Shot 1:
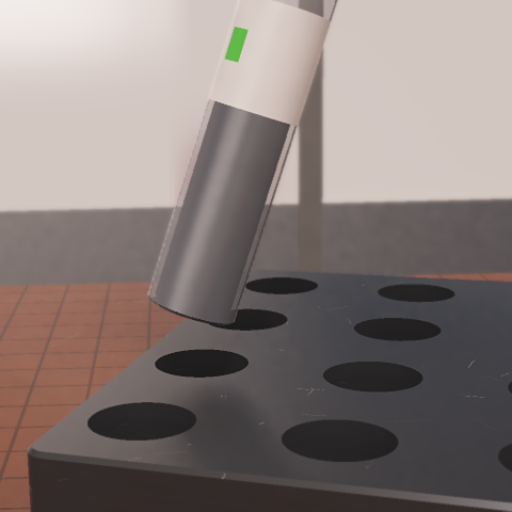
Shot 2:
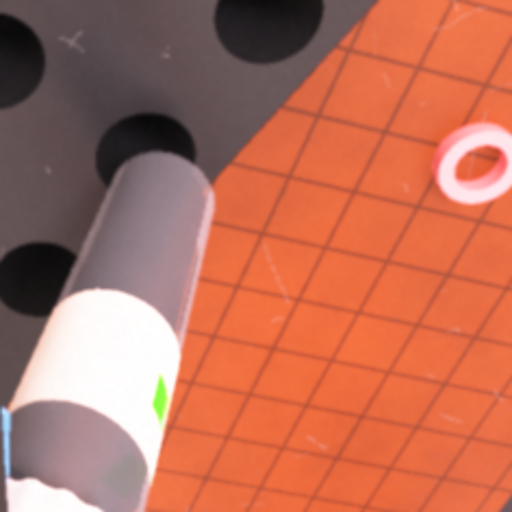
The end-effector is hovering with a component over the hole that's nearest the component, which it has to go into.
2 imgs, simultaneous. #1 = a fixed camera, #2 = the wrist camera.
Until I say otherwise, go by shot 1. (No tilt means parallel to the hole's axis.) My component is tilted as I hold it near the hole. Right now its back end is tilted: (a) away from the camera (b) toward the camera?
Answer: a
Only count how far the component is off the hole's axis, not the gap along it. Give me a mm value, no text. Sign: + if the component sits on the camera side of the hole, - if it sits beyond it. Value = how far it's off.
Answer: -1.6
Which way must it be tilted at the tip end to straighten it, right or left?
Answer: right
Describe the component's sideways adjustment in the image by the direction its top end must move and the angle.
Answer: Left, 18°
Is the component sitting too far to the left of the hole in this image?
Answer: Yes
